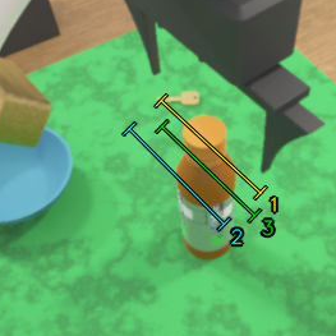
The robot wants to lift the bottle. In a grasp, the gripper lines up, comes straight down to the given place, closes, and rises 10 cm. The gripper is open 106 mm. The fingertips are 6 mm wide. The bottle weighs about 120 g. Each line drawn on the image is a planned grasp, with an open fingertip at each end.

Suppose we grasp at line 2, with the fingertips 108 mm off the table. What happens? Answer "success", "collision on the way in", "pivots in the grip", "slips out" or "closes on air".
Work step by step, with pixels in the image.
Open fingertips: [129, 128] and [224, 224]
Way in: clear.
Between the pads: nothing. They close 10 mm to the side of it.
Answer: closes on air
